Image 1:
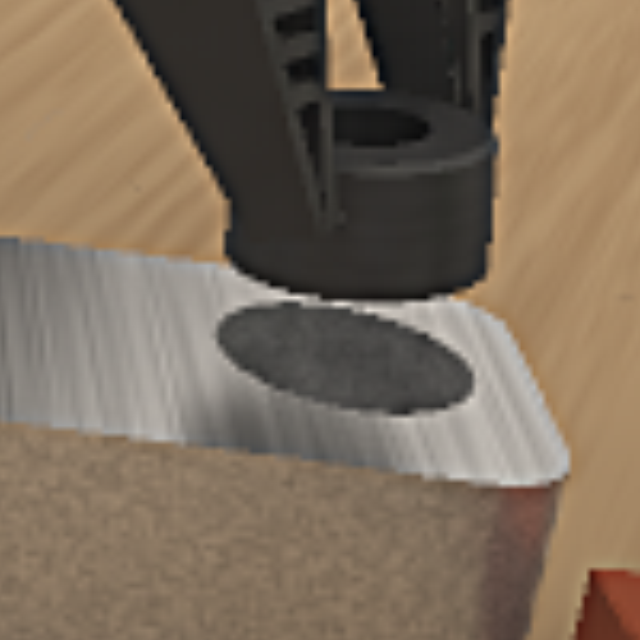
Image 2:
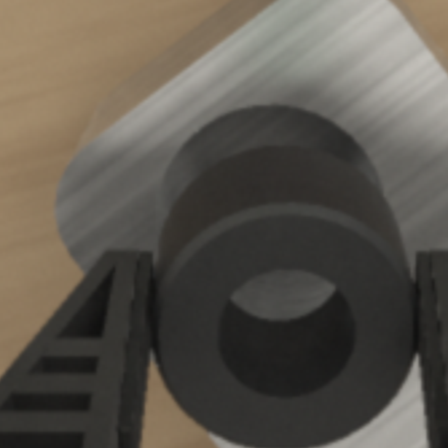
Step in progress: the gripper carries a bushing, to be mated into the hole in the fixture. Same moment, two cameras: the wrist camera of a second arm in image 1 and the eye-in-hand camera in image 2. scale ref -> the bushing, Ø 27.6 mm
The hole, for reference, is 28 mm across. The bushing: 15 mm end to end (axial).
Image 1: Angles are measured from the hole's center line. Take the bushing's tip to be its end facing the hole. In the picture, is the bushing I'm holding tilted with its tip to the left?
No

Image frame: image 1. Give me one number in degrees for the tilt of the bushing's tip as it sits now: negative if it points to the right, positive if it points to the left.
-8°

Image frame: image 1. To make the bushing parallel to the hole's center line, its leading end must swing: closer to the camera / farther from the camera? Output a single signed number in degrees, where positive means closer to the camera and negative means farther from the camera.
-1

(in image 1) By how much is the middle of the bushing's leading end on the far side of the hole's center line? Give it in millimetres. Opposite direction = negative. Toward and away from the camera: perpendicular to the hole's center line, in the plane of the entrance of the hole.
-0.8
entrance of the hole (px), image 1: (344, 356)
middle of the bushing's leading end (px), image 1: (355, 256)
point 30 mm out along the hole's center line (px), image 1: (400, 98)
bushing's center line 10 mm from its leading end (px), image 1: (361, 168)
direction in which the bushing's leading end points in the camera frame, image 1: [0.02, 0.95, 0.32]
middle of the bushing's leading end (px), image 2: (280, 261)
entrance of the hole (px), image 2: (271, 219)
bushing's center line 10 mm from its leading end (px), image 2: (284, 309)
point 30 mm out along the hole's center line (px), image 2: (268, 324)
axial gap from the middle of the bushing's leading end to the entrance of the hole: 11.9 mm
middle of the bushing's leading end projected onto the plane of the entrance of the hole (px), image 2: (280, 224)
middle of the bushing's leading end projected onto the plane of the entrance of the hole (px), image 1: (334, 357)

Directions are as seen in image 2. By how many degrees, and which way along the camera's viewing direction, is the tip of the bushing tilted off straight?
7° toward the camera

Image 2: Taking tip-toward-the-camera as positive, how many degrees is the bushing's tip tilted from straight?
7 degrees
